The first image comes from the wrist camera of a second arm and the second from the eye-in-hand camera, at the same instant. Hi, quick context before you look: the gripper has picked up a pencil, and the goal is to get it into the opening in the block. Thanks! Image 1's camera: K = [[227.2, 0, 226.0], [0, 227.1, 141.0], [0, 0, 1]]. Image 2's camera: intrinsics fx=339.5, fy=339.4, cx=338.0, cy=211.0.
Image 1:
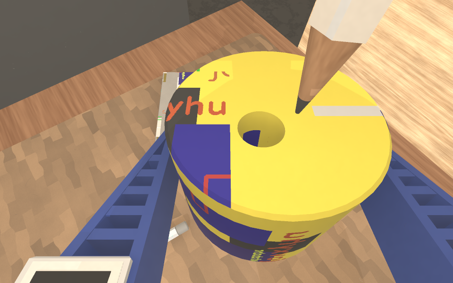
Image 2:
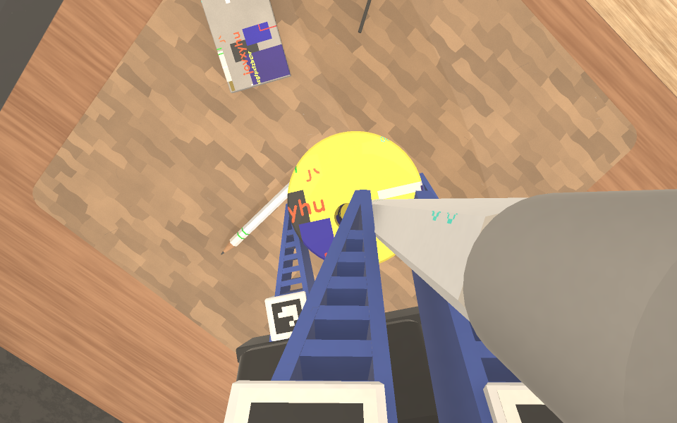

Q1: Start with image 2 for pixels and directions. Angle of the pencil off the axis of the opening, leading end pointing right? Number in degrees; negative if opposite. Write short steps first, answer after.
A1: Leading end at (365, 211)
50 mm back along its center line: (386, 219)
If it were straight, that would be at (365, 222)
The difference has a component of 21.6 px right
At about 4.51 px/mm, that's 21.6 / 4.51 = 4.8 mm
Its back end leans asin(4.8 / 50) = 6° that way, so its leading end points left
So: -6

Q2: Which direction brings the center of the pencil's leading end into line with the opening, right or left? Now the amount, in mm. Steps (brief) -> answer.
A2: Leading end at (365, 211), opening at (348, 216)
Gap along the axis ≈ 4.5 mm
Pushed straight in, it lands at (366, 211)
Its miss has a component of 17.9 px right
Scale that way ≈ 2.61 px/mm
Offset = 17.9 / 2.61 = 6.9 mm
So: left, 6.9 mm

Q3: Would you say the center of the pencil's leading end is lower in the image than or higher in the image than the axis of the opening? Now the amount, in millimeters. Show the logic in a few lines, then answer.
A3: Leading end at (365, 211), opening at (348, 216)
Gap along the axis ≈ 4.5 mm
Pushed straight in, it lands at (366, 211)
Its miss has a component of 5.6 px up in the image
Scale that way ≈ 2.6 px/mm
Offset = 5.6 / 2.6 = 2.2 mm
So: higher, 2.2 mm
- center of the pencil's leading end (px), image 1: (297, 112)
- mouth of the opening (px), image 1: (261, 128)
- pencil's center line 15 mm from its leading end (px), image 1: (329, 46)
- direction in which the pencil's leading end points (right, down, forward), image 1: [-0.10, 0.59, 0.80]
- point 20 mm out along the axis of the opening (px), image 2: (344, 220)
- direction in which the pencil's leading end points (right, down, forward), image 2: [-0.01, -0.03, 1.00]
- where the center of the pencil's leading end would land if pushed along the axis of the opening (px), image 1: (292, 126)
